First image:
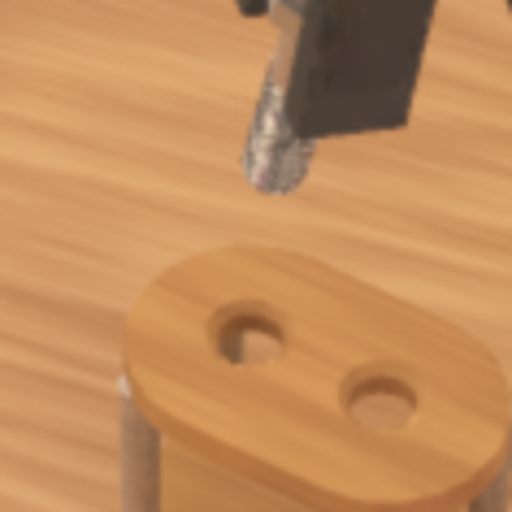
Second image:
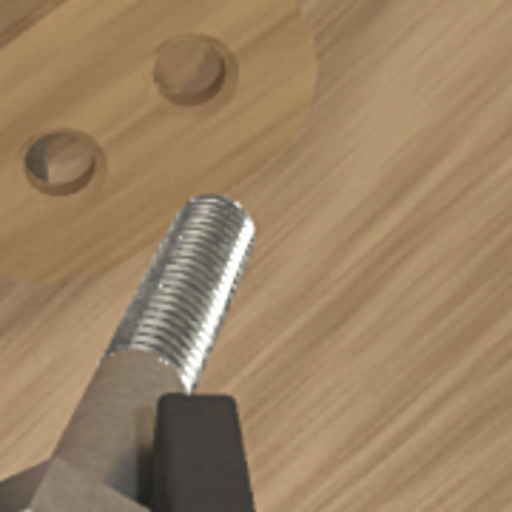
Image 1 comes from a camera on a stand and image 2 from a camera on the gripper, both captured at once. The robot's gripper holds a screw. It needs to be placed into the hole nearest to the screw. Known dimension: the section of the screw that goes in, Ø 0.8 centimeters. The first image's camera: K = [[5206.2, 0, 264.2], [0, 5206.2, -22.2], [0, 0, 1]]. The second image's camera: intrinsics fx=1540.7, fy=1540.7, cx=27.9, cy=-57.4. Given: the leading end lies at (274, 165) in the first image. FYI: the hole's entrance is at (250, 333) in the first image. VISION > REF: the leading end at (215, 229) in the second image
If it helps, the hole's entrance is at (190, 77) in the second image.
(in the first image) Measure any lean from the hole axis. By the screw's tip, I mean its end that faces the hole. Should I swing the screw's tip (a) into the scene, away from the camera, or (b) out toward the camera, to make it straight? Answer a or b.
b
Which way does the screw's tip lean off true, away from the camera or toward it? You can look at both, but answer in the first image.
Away
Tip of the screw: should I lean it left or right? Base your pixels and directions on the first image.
Right.
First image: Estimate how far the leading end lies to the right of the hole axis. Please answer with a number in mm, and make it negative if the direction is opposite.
2.6
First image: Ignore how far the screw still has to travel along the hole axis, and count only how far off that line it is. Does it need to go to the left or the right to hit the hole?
left
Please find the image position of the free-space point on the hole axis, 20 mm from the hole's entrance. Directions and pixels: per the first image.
(251, 220)
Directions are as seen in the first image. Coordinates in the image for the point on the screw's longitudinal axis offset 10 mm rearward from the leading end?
(285, 131)
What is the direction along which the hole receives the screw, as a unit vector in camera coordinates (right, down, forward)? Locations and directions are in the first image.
[-0.01, 0.71, 0.71]
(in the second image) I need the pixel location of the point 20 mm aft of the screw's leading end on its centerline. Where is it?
(163, 342)
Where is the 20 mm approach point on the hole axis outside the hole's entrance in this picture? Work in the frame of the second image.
(216, 159)
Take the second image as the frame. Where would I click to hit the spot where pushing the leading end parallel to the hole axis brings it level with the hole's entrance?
(177, 95)
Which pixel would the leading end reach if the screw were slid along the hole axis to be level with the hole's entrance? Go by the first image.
(271, 336)
